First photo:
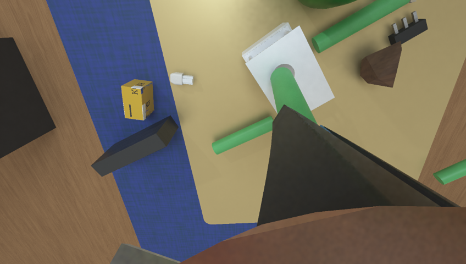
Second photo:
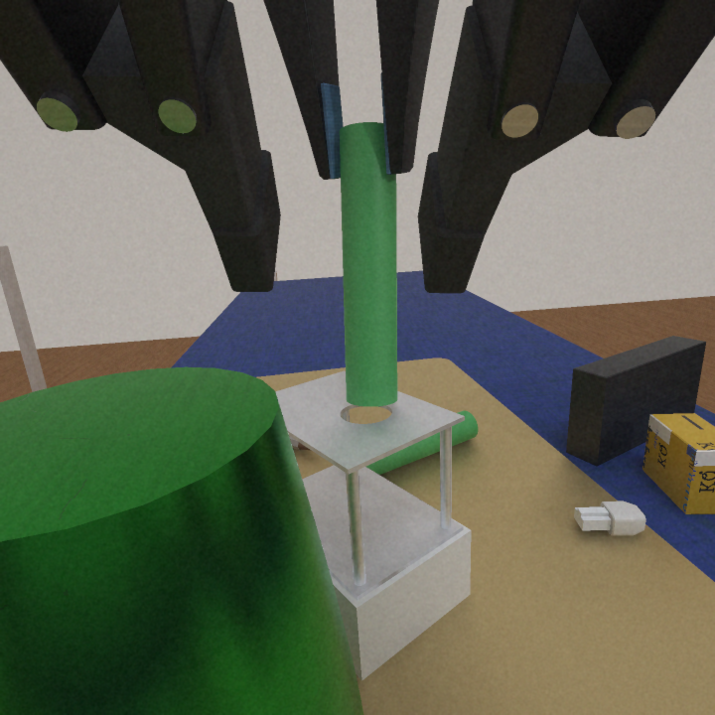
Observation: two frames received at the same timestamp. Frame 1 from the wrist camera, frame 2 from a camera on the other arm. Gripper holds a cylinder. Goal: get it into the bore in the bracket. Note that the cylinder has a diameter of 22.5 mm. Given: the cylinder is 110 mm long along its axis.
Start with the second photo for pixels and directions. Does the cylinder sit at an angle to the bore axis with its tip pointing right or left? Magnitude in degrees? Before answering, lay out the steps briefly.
Tip at (371, 399)
50 mm back along its center line: (370, 284)
If it were straight, that would be at (365, 285)
The difference has a component of 4.5 px right
At about 2.42 px/mm, that's 4.5 / 2.42 = 1.9 mm
Its tail end leans asin(1.9 / 50) = 2° that way, so its tip points left
Final answer: Left, 2°
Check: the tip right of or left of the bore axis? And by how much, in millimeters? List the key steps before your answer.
Tip at (371, 399), bore at (365, 412)
Gap along the axis ≈ 5.1 mm
Pushed straight in, it lands at (372, 410)
Its miss has a component of 6.6 px right
Scale that way ≈ 2.27 px/mm
Offset = 6.6 / 2.27 = 2.9 mm
Final answer: Right, 2.9 mm
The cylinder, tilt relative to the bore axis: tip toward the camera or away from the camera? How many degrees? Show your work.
If it were straight, the cylinder would be seen about 67° from end-on
It's seen about 74° from end-on
Its tail end leans 74 - 67 = 7° away from the camera, so its tip points toward the camera
Final answer: Toward, 7°
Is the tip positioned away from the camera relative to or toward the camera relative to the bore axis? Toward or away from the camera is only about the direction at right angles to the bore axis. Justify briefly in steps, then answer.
The second photo: tip at (371, 399), bore at (365, 412)
The first photo: tip at (281, 78), bore at (283, 75)
Let g be the gap along the axis, d the offset away from the second photo's camera, and s the offset to the right in the second photo
s ≈ 2.9 mm
In the second photo it looks 5.6 mm out along the axis: 0.91 g + 0.41 d = 5.6
In the first photo it looks -3.6 mm across the axis (right is positive): -0.74 d - 0.67 s = -3.6
Solving: g = 5.1 mm, d = 2.2 mm
Final answer: Away
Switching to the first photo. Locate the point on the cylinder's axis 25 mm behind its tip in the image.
(284, 87)
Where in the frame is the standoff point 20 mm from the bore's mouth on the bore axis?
(287, 79)
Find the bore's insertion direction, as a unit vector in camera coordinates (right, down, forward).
[0.04, -0.46, 0.89]
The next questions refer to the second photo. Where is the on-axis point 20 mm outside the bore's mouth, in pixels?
(363, 369)
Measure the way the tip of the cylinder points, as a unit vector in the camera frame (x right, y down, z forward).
[0.02, 0.98, 0.18]
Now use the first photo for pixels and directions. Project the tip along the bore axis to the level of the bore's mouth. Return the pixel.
(280, 77)
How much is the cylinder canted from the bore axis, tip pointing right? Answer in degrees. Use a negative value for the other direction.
+3
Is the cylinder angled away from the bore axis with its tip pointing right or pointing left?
Right
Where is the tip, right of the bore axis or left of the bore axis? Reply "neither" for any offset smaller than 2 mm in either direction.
Left
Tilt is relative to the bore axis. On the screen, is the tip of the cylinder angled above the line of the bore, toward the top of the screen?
Yes
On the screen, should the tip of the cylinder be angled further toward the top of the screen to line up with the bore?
No
